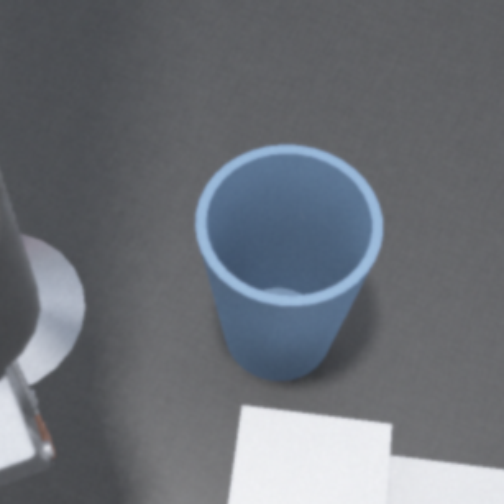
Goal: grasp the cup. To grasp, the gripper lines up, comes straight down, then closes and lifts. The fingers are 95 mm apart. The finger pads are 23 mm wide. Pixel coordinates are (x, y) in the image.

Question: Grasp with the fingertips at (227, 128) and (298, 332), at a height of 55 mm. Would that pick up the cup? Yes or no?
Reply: No
